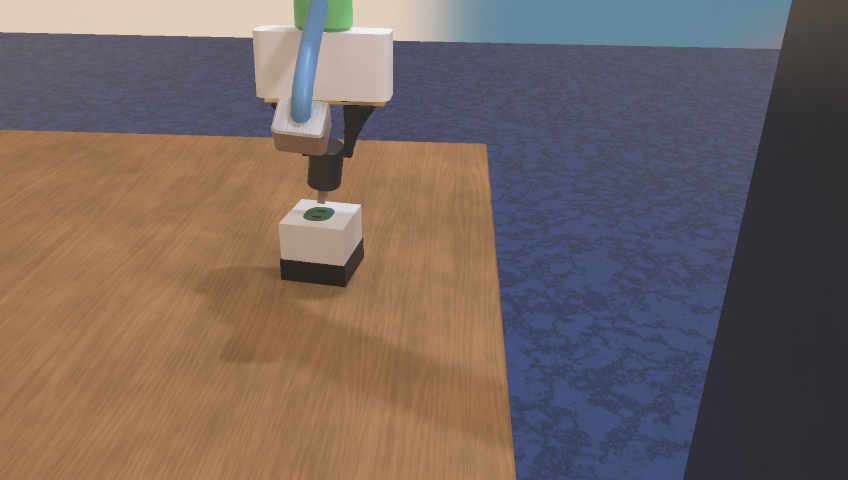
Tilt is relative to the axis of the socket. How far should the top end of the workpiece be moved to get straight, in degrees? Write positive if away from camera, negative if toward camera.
+6°

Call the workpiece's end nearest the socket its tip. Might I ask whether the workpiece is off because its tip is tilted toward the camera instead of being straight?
No

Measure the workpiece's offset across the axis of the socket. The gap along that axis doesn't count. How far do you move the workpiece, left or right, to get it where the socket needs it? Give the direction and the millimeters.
3.5 mm left

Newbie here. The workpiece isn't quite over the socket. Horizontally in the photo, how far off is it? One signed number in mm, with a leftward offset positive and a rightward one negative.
-3.5 mm

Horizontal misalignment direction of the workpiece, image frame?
right

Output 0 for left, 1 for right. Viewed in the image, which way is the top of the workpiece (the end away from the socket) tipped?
1
